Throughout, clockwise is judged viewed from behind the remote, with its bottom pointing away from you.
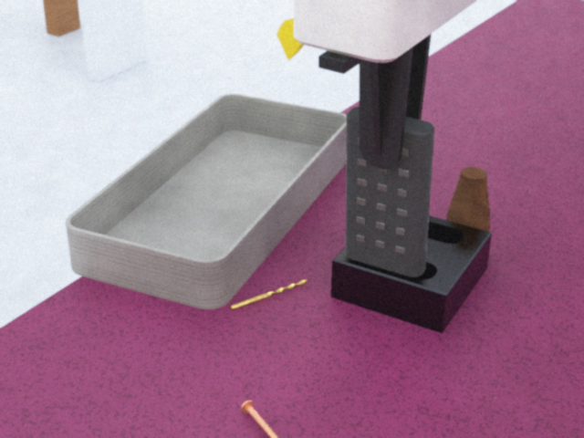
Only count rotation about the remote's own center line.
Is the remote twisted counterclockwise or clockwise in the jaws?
Counterclockwise
